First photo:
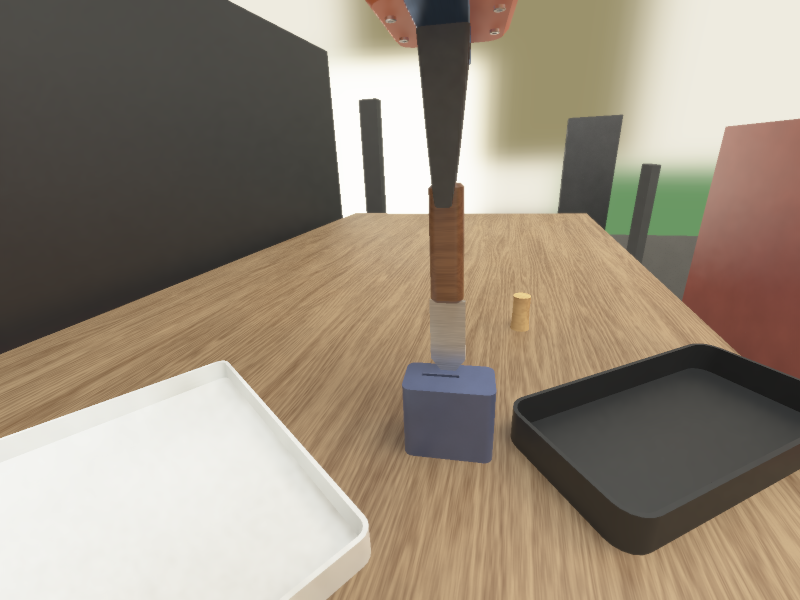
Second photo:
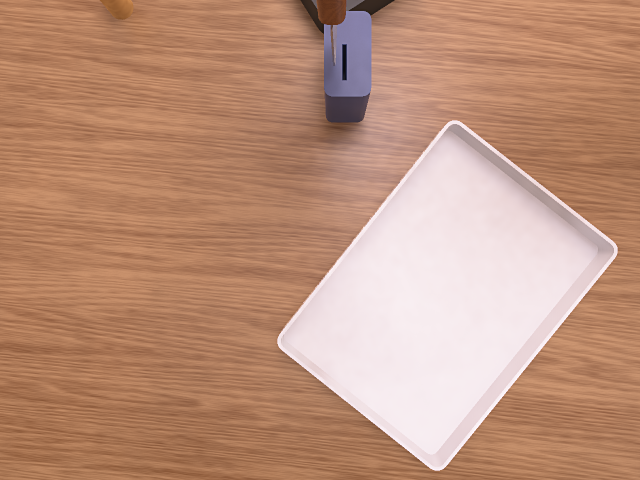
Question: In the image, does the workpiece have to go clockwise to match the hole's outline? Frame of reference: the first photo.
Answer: No.

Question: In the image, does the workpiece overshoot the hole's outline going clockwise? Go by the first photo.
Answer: Yes.

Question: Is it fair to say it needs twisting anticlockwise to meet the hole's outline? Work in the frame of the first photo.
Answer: Yes

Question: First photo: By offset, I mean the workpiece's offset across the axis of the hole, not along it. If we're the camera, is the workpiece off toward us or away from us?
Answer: away from us

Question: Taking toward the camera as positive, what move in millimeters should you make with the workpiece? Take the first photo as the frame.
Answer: 5.5 mm

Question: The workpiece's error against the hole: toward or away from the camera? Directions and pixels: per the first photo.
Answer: Away

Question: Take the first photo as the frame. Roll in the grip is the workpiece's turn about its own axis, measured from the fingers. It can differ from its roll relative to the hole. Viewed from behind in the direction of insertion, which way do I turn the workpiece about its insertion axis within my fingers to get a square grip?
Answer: Anticlockwise

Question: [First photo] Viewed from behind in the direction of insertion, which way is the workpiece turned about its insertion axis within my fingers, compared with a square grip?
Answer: Clockwise

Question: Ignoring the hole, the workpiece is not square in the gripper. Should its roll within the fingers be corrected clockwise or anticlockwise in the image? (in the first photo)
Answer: Anticlockwise

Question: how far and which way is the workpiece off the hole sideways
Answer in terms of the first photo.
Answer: 4.5 mm right

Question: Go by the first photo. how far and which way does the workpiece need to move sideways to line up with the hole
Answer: 4.5 mm left

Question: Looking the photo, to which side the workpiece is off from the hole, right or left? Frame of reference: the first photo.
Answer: Right

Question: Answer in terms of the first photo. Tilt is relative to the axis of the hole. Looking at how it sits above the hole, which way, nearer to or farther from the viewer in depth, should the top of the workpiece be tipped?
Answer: Toward the viewer
